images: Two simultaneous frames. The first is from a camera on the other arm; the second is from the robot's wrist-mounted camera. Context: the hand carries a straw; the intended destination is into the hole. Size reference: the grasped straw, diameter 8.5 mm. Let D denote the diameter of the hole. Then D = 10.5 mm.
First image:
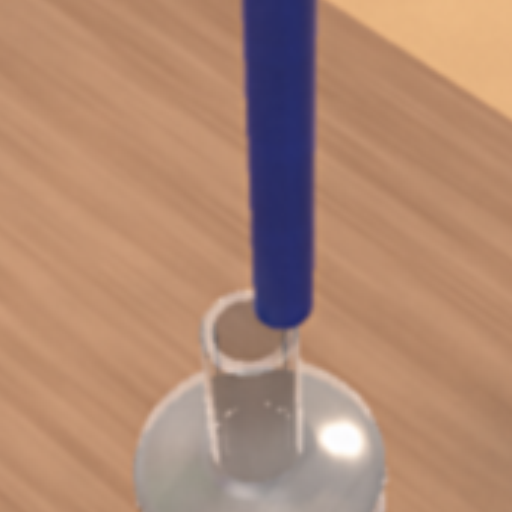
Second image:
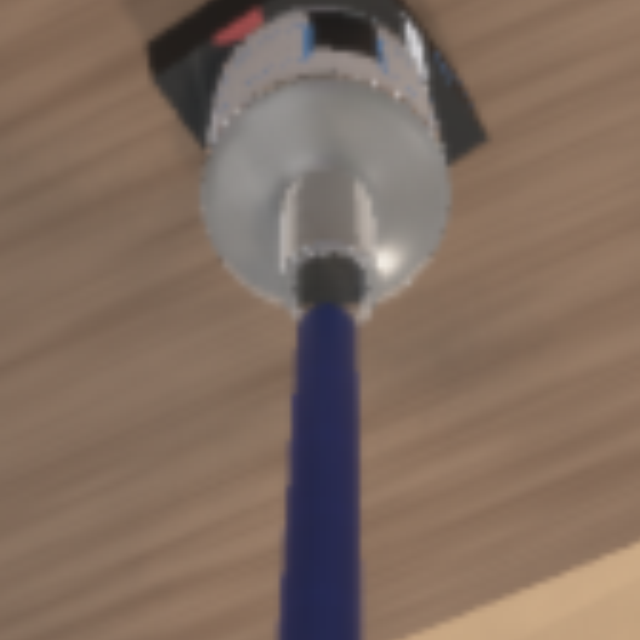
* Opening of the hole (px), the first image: (248, 330)
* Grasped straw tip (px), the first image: (283, 304)
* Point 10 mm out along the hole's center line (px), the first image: (245, 289)
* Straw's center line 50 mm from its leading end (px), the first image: (280, 60)
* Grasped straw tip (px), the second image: (327, 332)
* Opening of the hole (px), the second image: (330, 286)
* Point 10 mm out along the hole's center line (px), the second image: (331, 314)
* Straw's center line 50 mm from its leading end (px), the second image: (323, 513)
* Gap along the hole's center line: 3.9 mm
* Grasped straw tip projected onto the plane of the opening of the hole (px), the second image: (326, 321)
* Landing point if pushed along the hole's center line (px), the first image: (284, 320)
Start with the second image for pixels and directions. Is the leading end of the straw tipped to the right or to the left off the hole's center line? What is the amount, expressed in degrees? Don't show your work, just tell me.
Right, 1 degree
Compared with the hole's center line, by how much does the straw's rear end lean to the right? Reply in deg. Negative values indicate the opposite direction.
-1
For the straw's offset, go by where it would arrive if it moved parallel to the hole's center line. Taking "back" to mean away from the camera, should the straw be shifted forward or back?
forward
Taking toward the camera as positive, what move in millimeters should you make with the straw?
5.2 mm
